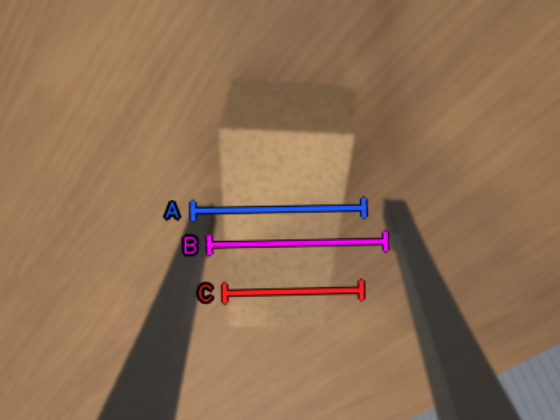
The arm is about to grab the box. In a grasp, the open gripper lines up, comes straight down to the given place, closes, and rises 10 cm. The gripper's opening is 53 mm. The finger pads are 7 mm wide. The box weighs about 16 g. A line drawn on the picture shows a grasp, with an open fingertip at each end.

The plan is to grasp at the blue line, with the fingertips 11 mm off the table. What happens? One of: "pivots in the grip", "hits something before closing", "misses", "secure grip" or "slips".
secure grip
